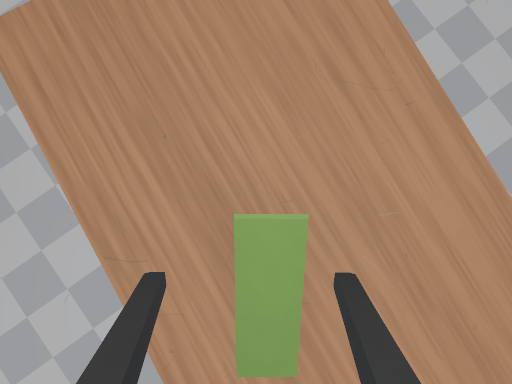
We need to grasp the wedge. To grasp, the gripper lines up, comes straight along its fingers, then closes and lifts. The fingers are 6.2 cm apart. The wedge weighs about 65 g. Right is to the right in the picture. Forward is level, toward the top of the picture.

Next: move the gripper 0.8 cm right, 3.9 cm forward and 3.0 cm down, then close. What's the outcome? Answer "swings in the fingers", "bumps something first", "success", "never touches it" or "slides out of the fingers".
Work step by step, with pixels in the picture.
Open fingertips: (199, 182) and (334, 183)
Their height above the table: 3.9 cm
Way in: clear.
Between the pads: nothing. They close 0.5 cm to the side of it.
Answer: never touches it
